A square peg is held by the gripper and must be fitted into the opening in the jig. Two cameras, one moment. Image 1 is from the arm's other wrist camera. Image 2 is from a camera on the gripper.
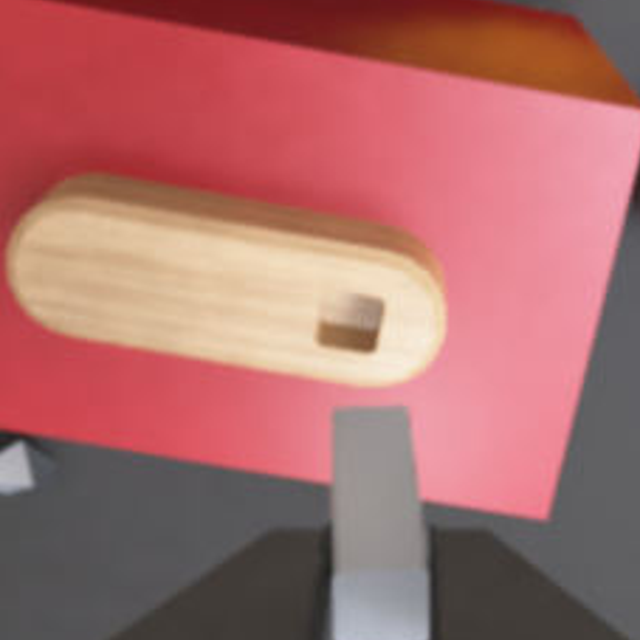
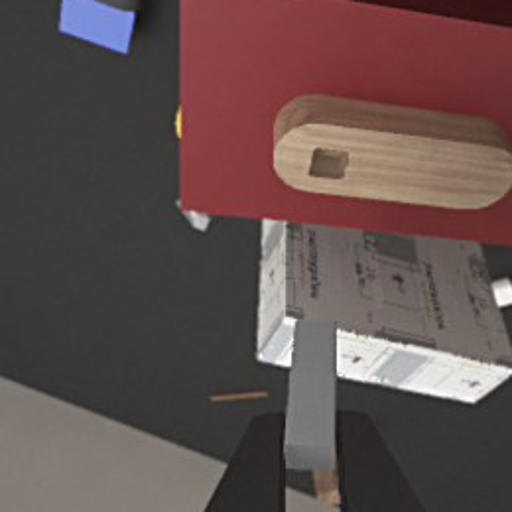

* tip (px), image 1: (370, 439)
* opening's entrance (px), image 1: (349, 322)
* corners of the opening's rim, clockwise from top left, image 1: (323, 288), (386, 299), (375, 356), (313, 345)
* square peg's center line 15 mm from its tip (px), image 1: (376, 532)
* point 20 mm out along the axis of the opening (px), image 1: (341, 387)
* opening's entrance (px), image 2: (329, 164)
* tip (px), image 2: (315, 333)
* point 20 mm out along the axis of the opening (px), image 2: (333, 225)
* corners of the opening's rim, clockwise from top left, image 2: (314, 147), (350, 152), (342, 180), (308, 176)
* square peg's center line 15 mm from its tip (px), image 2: (312, 402)
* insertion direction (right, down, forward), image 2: [-0.03, -0.75, 0.66]
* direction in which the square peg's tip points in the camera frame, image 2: [0.04, -0.68, 0.73]
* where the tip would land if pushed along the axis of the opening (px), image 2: (310, 182)
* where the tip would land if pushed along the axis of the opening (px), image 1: (382, 285)

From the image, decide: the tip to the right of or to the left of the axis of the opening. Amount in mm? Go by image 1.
3.8 mm right

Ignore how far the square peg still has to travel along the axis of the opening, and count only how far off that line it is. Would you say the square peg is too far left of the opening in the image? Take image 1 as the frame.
No

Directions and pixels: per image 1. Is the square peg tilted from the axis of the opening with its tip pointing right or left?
left

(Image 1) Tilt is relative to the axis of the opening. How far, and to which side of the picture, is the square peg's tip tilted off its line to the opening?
5° to the left

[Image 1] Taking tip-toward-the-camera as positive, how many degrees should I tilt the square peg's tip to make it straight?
-5 degrees

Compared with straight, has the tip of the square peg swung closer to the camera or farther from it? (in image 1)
closer

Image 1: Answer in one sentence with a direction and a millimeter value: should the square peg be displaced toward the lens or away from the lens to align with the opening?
It should be displaced 5.8 mm away from the lens.

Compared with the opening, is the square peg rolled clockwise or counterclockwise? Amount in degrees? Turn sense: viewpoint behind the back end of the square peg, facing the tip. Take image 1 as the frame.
11° counterclockwise

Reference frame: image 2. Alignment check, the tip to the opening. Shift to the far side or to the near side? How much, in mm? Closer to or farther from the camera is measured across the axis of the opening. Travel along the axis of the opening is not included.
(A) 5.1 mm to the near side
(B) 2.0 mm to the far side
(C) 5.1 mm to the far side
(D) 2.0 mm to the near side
A

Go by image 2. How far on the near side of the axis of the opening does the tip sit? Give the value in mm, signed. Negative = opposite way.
-5.1

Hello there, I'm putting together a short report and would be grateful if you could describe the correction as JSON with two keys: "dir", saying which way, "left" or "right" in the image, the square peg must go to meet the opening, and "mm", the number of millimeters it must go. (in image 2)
{"dir": "right", "mm": 4.7}
